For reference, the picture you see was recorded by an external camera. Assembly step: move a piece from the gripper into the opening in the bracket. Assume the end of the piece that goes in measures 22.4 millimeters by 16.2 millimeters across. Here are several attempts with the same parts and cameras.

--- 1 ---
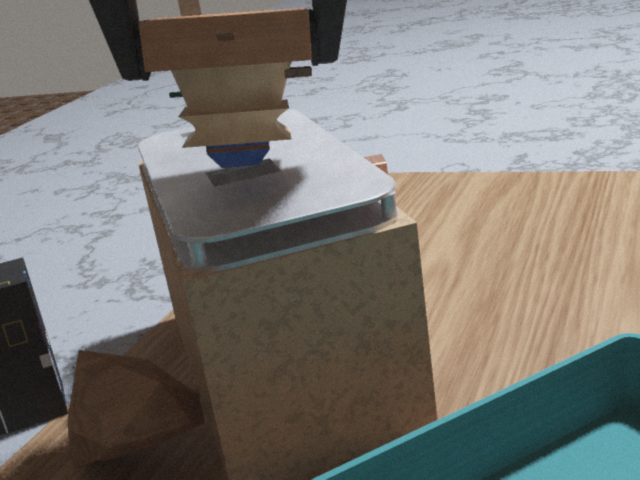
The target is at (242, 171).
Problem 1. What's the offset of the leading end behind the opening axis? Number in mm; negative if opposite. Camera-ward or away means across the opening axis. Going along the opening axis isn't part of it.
-3.3

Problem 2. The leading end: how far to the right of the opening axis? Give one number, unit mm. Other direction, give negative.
-0.3

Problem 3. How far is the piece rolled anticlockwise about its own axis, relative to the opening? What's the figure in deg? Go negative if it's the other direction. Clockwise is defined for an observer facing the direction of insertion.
-13

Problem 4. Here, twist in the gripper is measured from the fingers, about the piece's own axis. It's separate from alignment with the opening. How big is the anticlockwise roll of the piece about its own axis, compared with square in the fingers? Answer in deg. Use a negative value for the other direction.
0

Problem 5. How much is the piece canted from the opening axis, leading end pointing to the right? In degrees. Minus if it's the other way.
-5
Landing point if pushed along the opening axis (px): (242, 174)

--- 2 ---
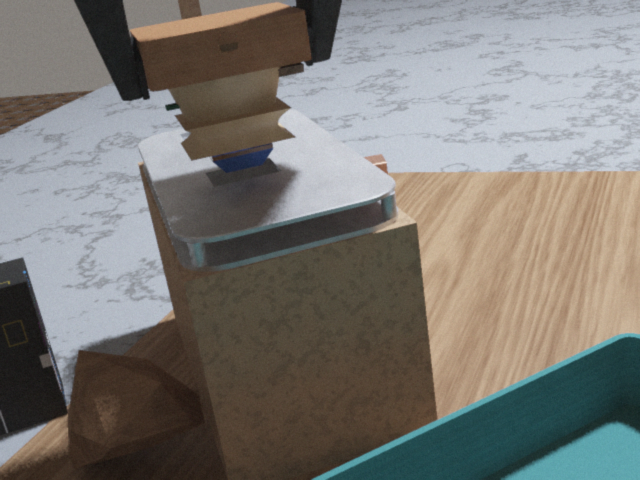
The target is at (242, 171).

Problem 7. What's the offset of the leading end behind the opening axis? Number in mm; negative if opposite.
0.0

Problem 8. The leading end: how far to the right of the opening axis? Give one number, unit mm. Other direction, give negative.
0.0

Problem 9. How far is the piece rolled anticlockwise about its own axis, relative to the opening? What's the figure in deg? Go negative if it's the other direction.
0

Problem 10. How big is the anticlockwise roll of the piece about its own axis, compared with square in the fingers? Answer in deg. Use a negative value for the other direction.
0

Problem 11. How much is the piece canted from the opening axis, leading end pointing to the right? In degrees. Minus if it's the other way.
0
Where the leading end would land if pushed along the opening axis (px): (242, 171)

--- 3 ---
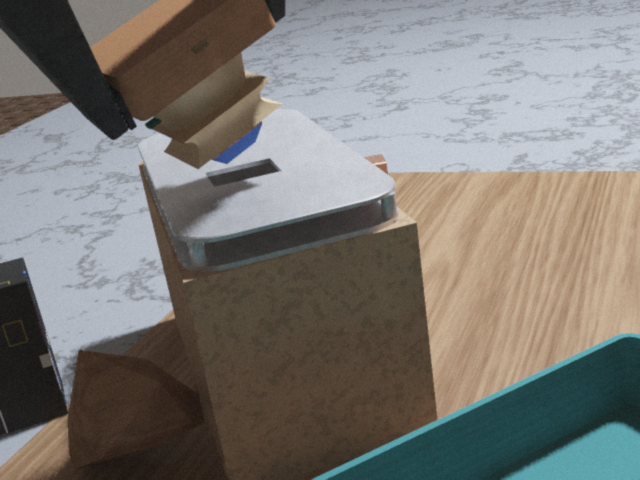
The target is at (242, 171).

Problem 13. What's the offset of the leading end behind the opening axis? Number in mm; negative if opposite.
-6.3

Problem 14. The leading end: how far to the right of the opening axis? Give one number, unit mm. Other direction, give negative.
-1.5

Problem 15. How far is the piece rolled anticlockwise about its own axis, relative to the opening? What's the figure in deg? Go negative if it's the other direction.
17

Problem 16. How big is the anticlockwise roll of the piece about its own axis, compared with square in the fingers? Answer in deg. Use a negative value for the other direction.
0

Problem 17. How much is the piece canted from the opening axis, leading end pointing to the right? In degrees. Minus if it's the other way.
17
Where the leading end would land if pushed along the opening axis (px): (239, 177)

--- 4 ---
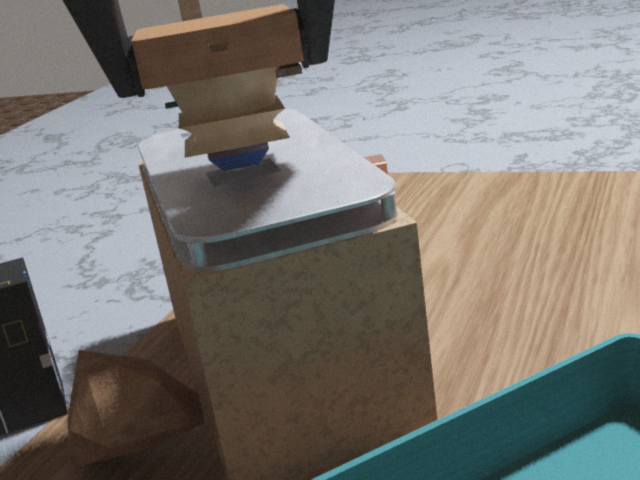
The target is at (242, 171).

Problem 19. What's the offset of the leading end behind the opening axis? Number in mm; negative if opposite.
5.2

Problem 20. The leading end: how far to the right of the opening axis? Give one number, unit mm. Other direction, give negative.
-0.4

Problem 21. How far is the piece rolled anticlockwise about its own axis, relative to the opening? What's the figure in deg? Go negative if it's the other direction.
-8

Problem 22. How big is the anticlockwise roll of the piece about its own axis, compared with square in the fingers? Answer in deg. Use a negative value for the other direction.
2

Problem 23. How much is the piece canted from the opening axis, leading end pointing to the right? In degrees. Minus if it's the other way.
0
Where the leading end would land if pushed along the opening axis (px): (241, 168)

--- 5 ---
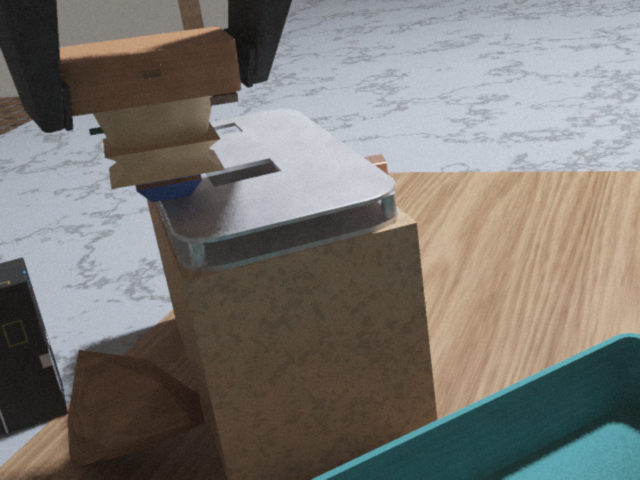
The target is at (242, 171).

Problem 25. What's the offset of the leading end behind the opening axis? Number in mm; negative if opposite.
-12.0

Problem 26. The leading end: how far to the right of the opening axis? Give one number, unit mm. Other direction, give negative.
-27.3

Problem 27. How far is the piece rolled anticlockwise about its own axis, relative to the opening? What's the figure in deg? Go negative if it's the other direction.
-2

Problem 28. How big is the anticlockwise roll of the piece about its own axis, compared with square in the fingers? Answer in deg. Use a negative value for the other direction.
-22

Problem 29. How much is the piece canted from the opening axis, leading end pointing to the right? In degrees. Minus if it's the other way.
-3
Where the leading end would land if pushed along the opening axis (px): (170, 196)
